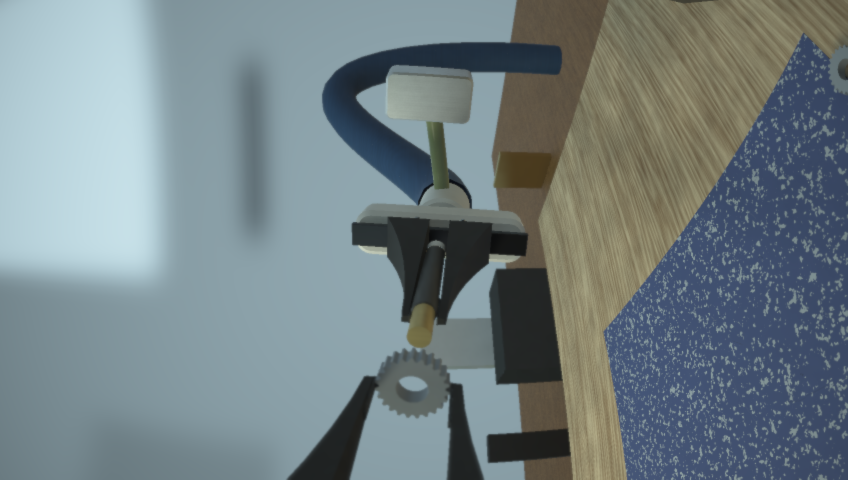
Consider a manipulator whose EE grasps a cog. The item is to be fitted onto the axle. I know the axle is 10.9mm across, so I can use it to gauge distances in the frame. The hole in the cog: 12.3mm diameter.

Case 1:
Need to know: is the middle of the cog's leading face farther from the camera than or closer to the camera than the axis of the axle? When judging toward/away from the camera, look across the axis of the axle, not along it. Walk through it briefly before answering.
Leading end at (414, 378), axle at (419, 337)
Gap along the axis ≈ 25.4 mm
Pushed straight on, it lands at (420, 344)
Its miss has a component of 6.8 px farther from the camera
Scale that way ≈ 1.95 px/mm
Offset = 6.8 / 1.95 = 3.5 mm
So: farther

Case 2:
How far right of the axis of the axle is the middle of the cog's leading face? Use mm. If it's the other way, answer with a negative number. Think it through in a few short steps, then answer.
Leading end at (414, 378), axle at (419, 337)
Gap along the axis ≈ 25.4 mm
Pushed straight on, it lands at (420, 344)
Its miss has a component of 2.6 px right
Scale that way ≈ 2.31 px/mm
Offset = 2.6 / 2.31 = 1.1 mm
So: 1.1
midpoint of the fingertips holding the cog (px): (413, 383)
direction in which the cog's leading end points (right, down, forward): [0.07, -0.29, 0.96]
